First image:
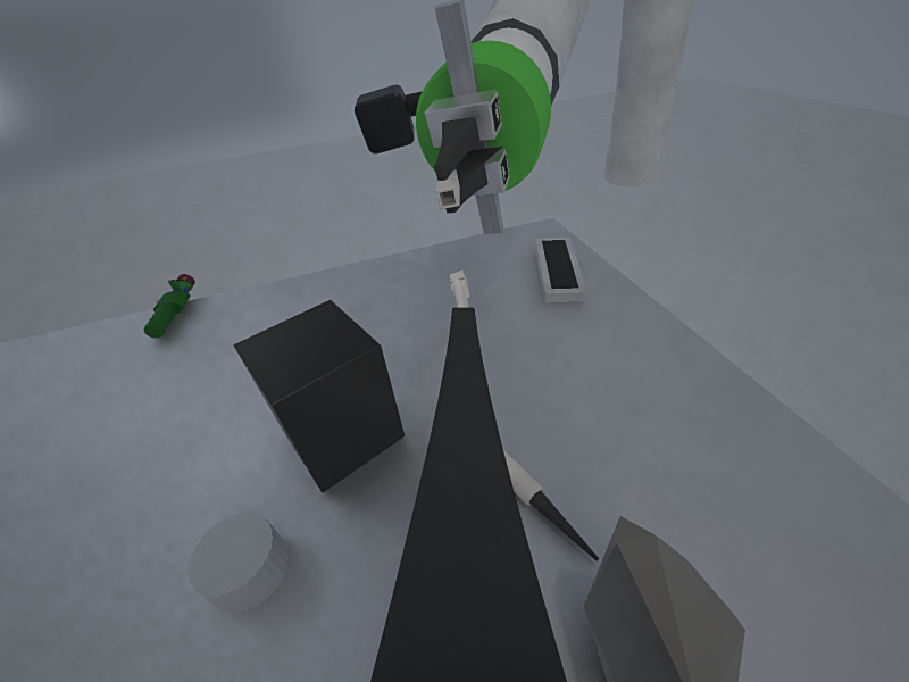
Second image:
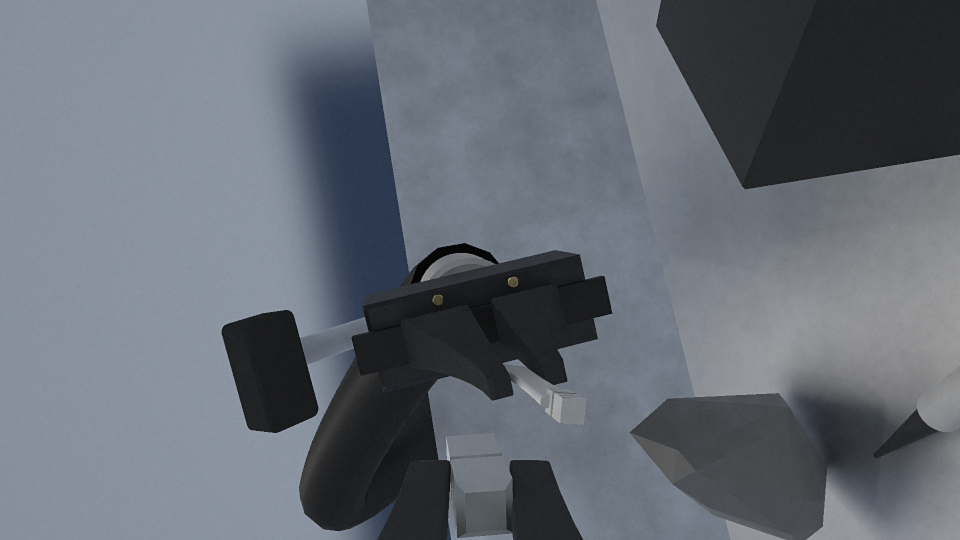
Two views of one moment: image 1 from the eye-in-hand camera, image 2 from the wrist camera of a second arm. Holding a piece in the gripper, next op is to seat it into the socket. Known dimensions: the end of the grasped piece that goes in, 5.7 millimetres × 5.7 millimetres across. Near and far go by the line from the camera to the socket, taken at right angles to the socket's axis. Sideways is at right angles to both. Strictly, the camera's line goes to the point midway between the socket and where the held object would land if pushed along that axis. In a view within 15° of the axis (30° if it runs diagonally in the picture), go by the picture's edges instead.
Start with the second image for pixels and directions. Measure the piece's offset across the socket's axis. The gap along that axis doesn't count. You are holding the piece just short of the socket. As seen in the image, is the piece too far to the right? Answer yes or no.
Yes
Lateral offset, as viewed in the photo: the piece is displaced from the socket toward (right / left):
Right
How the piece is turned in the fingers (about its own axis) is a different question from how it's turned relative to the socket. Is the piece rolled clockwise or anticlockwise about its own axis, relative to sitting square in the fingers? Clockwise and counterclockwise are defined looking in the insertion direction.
anticlockwise
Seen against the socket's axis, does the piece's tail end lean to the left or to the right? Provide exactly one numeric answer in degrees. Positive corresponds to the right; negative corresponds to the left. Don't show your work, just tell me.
-4.0
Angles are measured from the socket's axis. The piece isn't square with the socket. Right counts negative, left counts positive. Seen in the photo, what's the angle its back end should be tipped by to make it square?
-4.0°
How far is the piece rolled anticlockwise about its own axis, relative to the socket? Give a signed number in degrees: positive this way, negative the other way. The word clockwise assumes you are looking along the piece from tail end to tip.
8.6
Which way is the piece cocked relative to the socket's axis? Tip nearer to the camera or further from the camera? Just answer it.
nearer
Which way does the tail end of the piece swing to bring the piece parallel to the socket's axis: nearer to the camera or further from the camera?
nearer
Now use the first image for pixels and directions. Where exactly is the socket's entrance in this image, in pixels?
[447, 198]
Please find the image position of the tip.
[458, 277]
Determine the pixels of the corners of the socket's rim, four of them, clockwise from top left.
[439, 192], [453, 189], [456, 203], [442, 206]
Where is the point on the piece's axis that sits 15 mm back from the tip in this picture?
[461, 295]
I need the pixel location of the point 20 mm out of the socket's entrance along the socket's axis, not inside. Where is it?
[446, 217]
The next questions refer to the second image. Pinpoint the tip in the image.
[573, 411]
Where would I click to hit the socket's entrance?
[470, 457]
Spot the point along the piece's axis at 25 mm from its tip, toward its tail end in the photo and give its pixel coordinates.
[546, 392]
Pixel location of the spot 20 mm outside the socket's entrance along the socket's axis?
[461, 425]
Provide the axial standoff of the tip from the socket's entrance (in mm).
24.1 mm
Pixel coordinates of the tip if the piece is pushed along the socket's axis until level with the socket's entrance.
[604, 446]
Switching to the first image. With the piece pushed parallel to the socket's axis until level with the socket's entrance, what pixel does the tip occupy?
[458, 251]
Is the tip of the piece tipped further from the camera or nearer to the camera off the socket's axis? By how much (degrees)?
further, 3.1°
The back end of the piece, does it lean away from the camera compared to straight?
No
